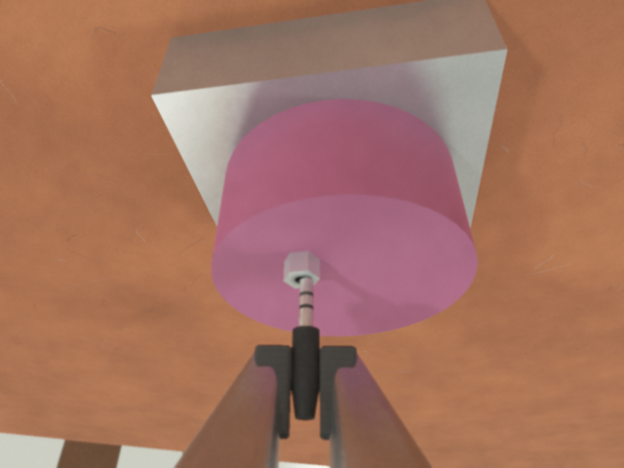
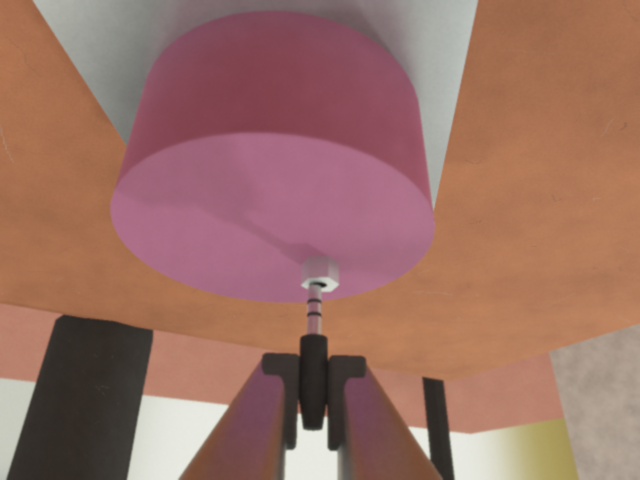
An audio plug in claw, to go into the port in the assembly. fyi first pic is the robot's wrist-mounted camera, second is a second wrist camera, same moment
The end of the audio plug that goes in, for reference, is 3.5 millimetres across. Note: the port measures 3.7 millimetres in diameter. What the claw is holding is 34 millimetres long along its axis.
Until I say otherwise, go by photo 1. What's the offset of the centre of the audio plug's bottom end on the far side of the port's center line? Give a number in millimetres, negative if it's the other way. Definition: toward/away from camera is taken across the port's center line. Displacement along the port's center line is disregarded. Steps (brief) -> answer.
Photo 1: leading end at (306, 279), port at (301, 279)
Photo 2: leading end at (314, 286), port at (320, 284)
Let g be the gap along the axis, d the offset away from photo 1's camera, and s the offset to the right in photo 1
s ≈ 1.3 mm
In photo 1 it looks -0.1 mm out along the axis: 0.86 g + 0.52 d = -0.1
In photo 2 it looks 0.4 mm out along the axis: 0.91 g - 0.42 d - 0.03 s = 0.4
Solving: g = 0.2 mm, d = -0.6 mm
=> -0.6

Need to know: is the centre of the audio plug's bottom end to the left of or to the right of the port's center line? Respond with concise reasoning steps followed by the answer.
Leading end at (306, 279), port at (301, 279)
Gap along the axis ≈ 0.2 mm
Pushed straight in, it lands at (306, 278)
Its miss has a component of 5.2 px to the right
Scale that way ≈ 3.85 px/mm
Offset = 5.2 / 3.85 = 1.4 mm
=> Right

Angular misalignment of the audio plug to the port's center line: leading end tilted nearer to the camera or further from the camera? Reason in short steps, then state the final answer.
Leading end at (306, 279)
30 mm back along its center line: (305, 398)
If it were straight, that would be at (305, 396)
The difference has a component of 2.4 px further from the camera
At about 1.44 px/mm, that's 2.4 / 1.44 = 1.7 mm
Its back end leans asin(1.7 / 30) = 3° that way, so its leading end points nearer to the camera
=> Nearer
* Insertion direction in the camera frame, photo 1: [0.01, -0.80, 0.60]
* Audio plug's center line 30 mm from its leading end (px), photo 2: (312, 408)
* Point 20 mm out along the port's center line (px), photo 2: (319, 364)
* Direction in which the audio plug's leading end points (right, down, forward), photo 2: [0.01, -0.83, 0.56]
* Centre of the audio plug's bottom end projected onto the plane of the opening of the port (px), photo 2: (314, 285)

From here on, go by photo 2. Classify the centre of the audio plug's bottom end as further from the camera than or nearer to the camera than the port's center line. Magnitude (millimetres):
Further, 0.5 mm
